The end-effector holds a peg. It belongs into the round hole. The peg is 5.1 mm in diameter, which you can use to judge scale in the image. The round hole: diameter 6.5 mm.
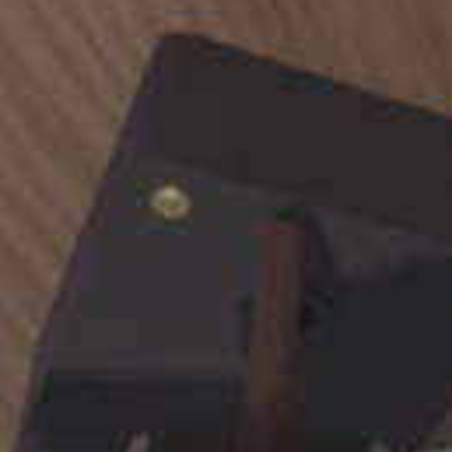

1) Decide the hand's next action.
Shift the peg 2.1 mm right and 20.7 mm away from the camera. Then slide it straight in.
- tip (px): (283, 236)
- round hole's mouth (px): (294, 318)
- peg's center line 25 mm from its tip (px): (267, 414)
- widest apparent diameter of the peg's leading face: 44 px
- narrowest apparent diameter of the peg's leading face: 29 px
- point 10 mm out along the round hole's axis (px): (288, 381)
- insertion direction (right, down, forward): [0.03, -0.77, 0.64]
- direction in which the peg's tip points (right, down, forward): [0.03, -0.77, 0.64]
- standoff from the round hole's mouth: 4.8 mm
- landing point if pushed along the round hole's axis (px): (286, 205)
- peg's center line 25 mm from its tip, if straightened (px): (267, 414)
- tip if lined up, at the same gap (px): (291, 348)
